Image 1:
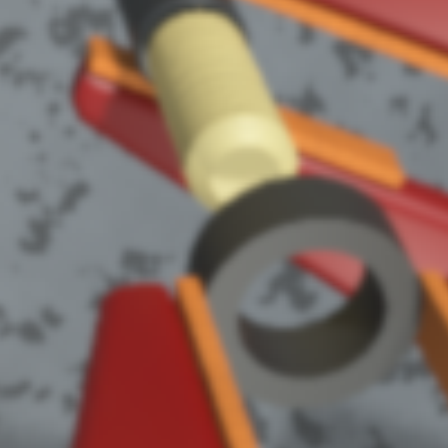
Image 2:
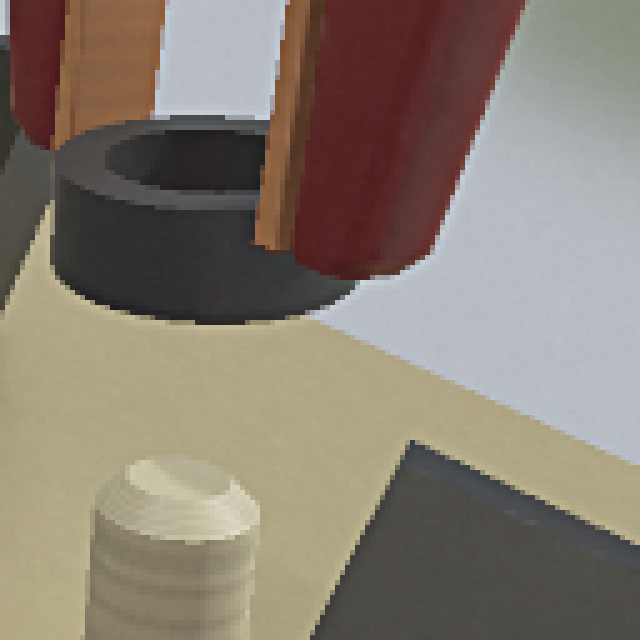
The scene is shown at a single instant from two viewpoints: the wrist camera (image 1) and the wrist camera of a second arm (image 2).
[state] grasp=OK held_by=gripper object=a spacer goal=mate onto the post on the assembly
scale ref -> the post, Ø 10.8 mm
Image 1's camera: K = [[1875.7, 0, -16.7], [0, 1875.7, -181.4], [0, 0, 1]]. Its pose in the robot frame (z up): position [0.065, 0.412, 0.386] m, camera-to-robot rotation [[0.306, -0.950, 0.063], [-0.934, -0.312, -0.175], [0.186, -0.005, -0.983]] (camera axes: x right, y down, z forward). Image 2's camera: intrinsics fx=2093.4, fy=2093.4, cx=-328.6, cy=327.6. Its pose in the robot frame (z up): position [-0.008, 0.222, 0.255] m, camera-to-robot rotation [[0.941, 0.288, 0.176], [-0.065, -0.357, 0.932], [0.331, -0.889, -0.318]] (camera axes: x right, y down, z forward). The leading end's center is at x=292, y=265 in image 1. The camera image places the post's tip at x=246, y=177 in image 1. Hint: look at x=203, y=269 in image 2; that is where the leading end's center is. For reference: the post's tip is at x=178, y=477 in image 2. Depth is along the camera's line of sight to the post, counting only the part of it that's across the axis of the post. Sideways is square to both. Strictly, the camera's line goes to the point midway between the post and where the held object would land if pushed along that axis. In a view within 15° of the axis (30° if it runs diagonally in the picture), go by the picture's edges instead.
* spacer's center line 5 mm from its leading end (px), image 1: x=305, y=299
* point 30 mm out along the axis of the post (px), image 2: x=219, y=36
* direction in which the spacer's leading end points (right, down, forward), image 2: [0.05, 0.92, 0.38]
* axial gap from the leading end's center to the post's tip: 15.2 mm
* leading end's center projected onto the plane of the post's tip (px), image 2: x=182, y=484
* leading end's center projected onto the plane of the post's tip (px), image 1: x=256, y=180
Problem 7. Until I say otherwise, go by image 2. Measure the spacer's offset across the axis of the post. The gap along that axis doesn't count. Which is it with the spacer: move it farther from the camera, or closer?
Move it farther from the camera, 1.0 mm.
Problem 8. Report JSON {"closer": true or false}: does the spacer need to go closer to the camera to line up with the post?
{"closer": false}
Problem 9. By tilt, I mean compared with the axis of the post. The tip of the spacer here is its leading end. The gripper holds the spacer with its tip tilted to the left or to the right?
The tip is tilted to the right.
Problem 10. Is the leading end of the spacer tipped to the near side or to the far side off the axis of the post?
far side
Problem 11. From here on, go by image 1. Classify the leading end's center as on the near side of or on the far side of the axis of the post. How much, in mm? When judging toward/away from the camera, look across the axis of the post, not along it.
far side, 0.8 mm
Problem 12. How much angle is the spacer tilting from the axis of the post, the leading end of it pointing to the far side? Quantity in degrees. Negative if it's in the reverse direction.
-3
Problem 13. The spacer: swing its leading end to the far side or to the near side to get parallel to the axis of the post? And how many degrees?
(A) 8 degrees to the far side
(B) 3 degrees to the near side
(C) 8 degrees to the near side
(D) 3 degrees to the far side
D
